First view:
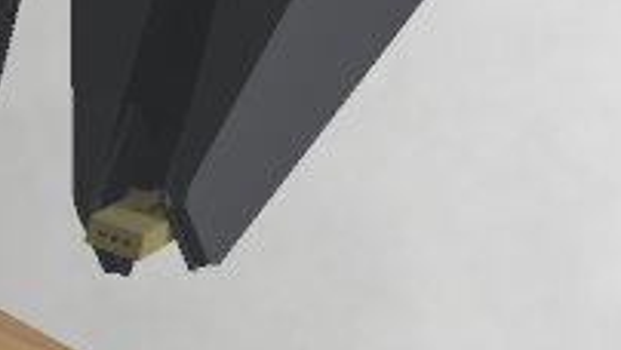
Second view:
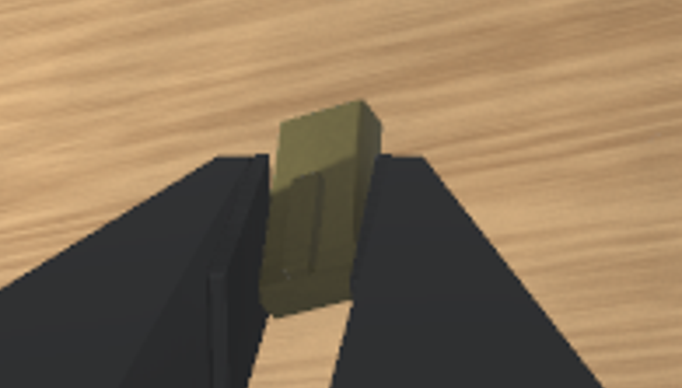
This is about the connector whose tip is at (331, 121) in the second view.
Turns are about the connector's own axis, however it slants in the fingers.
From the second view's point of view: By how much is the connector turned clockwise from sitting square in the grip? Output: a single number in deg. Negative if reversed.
-24

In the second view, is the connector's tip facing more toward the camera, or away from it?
Away
